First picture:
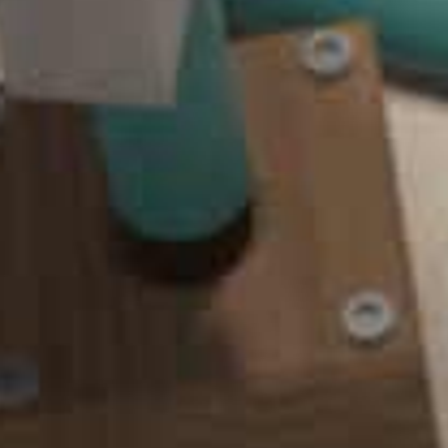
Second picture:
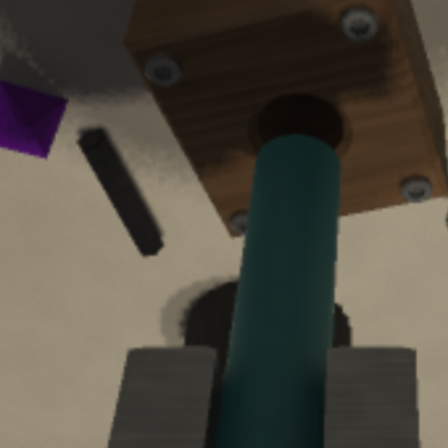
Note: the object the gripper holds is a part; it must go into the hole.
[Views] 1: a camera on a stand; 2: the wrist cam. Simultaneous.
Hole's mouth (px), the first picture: [181, 217]
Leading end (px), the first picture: [182, 178]
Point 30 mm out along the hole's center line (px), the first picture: [148, 65]
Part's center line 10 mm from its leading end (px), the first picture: [171, 129]
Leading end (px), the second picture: [298, 167]
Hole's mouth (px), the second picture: [300, 133]
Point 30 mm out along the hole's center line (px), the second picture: [290, 256]
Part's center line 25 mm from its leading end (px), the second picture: [287, 274]
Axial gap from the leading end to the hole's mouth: 7.9 mm
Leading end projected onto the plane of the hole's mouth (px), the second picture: [300, 138]
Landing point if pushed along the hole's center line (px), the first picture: [190, 217]
